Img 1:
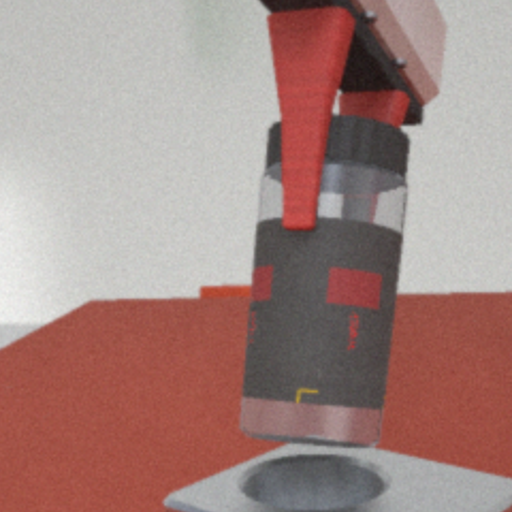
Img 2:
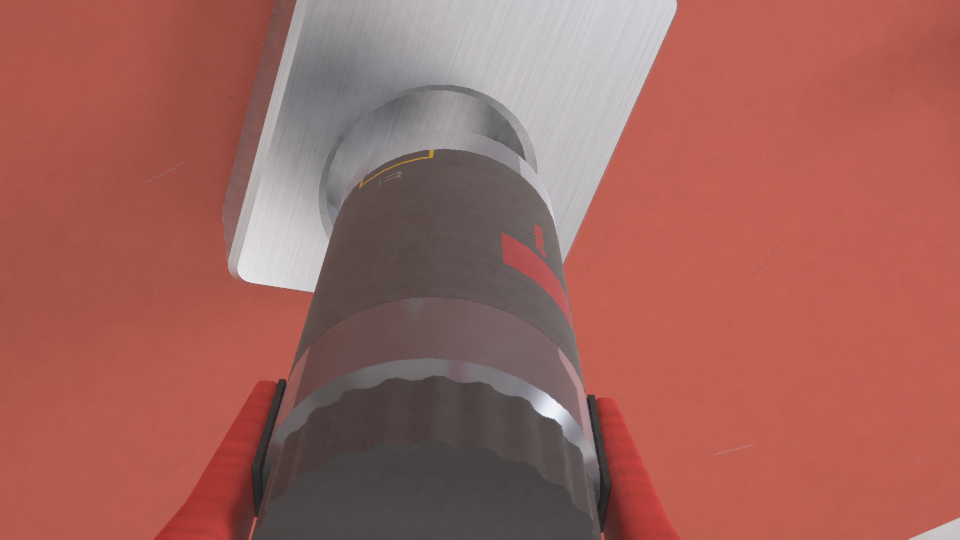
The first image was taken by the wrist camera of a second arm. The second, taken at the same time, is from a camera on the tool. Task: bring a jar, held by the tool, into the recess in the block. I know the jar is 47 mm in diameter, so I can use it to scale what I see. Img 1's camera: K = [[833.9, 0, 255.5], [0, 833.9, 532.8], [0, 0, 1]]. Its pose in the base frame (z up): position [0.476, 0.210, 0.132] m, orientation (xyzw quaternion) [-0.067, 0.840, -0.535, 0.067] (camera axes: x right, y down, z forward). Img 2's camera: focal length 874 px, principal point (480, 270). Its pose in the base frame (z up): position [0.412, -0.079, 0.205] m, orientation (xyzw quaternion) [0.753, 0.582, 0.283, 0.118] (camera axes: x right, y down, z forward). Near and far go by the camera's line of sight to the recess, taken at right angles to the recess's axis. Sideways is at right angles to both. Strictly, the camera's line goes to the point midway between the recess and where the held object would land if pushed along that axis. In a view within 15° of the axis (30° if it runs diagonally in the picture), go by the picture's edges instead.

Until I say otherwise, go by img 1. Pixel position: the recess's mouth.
(313, 479)

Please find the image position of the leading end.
(308, 440)

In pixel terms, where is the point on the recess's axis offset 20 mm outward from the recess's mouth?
(312, 423)

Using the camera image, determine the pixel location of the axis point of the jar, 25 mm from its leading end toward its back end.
(316, 364)

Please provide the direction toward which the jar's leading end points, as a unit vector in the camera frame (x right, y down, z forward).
[-0.09, 0.98, 0.17]

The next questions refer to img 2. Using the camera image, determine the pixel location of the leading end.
(446, 226)

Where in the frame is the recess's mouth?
(431, 193)

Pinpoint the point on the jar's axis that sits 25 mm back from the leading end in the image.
(443, 285)

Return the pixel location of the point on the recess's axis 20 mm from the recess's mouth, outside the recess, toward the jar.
(454, 234)

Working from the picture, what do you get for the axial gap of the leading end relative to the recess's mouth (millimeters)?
14

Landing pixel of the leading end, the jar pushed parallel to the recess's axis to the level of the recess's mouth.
(431, 199)

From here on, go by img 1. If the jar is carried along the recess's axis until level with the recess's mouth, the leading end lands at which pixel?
(309, 479)

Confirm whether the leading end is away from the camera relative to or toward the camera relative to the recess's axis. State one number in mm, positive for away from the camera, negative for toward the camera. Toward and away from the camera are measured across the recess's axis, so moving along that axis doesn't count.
1

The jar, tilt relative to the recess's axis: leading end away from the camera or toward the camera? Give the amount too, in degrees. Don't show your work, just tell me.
15 deg toward

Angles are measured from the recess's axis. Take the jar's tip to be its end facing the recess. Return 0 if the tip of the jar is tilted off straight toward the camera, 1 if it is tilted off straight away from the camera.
0

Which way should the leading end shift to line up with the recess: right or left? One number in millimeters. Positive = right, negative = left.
1

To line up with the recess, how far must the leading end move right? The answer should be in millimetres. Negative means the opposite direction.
1

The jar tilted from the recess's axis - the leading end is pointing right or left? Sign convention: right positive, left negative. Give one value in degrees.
-7

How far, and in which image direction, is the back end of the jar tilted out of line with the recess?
7° to the right

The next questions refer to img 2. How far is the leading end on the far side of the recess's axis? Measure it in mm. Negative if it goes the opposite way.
1

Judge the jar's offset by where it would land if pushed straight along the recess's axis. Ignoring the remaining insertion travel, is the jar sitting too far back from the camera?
Yes.
